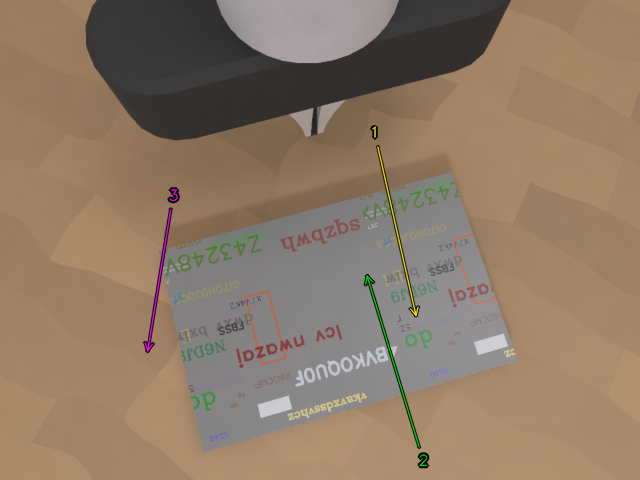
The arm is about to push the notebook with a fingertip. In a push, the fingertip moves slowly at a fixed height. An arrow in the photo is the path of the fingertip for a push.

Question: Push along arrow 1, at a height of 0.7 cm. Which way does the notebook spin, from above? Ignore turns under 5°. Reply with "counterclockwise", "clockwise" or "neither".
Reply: clockwise

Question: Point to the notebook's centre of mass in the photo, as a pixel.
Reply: [333, 306]
